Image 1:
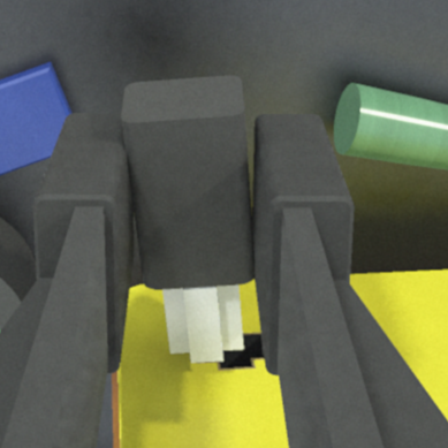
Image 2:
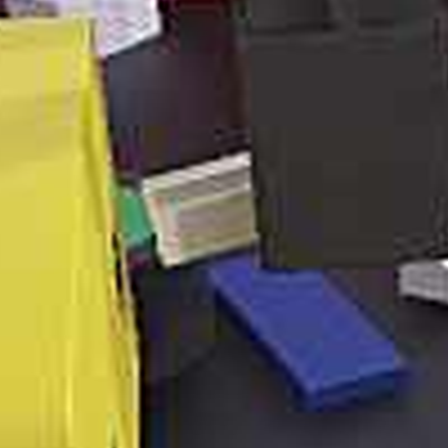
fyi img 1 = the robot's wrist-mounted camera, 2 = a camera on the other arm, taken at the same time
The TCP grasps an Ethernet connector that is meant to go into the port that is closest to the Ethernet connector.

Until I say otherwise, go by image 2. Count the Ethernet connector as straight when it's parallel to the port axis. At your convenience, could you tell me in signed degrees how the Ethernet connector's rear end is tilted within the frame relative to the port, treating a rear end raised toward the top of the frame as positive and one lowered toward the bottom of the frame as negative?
+11°
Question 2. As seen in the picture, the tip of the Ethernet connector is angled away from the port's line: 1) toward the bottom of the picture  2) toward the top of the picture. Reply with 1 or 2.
1
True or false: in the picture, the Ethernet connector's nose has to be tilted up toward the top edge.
True
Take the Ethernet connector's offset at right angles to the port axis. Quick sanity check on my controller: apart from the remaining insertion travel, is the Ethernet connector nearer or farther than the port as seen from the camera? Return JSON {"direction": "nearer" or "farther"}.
{"direction": "farther"}
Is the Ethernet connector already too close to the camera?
No
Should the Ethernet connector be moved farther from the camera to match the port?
No
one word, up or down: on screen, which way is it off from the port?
up
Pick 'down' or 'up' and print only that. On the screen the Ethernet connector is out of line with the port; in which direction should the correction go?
down
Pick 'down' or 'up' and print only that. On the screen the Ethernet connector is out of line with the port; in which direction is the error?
up
